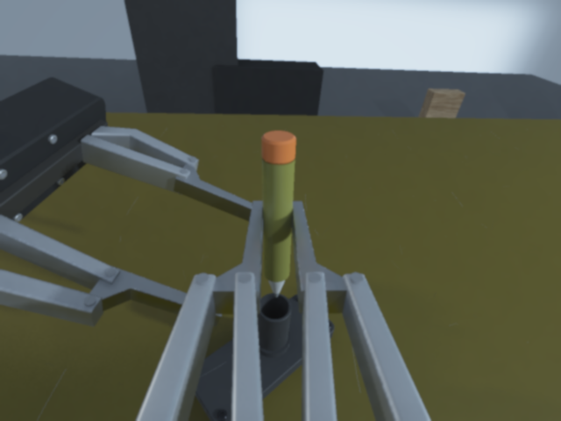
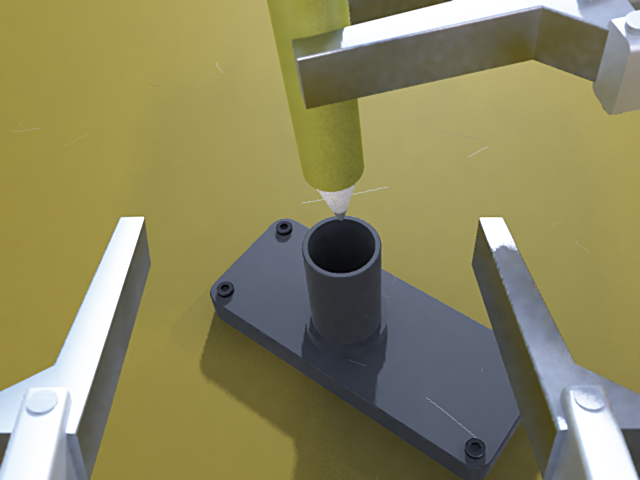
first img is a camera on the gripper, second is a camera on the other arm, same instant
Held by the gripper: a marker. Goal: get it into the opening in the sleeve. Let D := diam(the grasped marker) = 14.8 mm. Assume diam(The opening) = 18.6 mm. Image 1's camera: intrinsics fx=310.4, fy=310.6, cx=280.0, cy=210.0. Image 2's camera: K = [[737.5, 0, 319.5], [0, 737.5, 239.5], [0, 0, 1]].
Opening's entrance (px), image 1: (274, 306)
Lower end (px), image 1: (276, 296)
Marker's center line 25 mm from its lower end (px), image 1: (276, 267)
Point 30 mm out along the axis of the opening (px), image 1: (277, 275)
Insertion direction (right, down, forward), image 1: [-0.06, 0.79, 0.61]
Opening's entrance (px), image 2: (341, 245)
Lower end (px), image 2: (341, 218)
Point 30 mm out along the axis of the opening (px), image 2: (335, 170)
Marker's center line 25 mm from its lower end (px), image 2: (331, 155)
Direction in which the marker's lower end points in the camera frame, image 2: [0.11, 0.56, 0.82]
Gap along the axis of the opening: 11.0 mm
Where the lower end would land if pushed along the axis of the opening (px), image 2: (342, 243)
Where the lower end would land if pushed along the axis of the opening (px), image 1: (275, 307)
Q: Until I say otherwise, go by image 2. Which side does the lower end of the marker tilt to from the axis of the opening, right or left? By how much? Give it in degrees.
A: 3° right
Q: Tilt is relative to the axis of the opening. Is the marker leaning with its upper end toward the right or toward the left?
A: Its upper end is leaning toward the left.
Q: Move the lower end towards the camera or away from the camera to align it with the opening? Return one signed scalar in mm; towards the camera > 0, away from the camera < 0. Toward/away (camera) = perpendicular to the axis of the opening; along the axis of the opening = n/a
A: 0.5
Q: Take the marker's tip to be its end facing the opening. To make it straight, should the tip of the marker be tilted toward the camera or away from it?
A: The tip should be tilted 3° toward the camera.
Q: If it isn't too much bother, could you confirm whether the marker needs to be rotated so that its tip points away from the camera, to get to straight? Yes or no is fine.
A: No
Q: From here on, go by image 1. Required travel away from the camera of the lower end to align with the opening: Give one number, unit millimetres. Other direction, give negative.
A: 0.5
